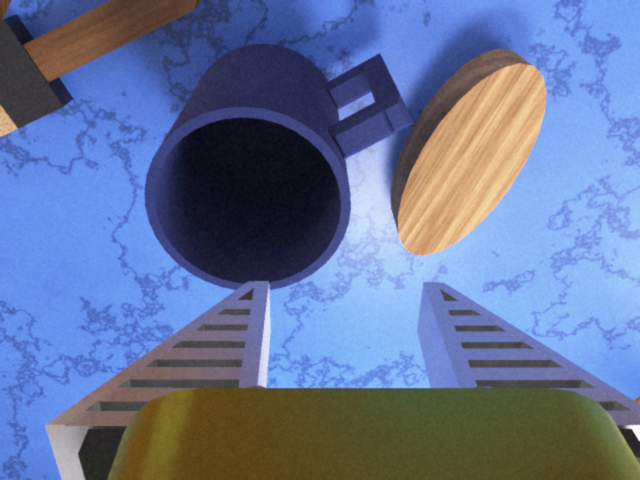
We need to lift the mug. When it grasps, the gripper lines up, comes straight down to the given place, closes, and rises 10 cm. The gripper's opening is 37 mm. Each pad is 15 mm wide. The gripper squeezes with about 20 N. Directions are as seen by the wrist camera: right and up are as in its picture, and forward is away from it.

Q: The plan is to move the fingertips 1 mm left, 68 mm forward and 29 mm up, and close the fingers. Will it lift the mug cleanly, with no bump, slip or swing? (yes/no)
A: yes

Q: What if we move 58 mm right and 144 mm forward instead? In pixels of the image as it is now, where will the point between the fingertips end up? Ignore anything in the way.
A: (449, 273)

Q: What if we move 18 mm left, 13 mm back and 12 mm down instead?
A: (266, 368)

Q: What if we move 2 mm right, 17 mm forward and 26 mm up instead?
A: (351, 206)
